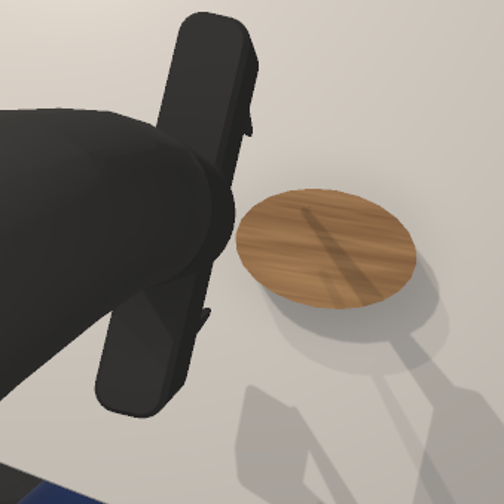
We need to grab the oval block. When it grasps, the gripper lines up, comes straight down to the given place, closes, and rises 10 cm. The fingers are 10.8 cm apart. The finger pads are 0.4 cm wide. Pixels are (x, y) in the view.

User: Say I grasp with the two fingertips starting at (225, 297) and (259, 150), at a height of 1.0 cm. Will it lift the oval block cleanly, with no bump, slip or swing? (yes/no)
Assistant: no
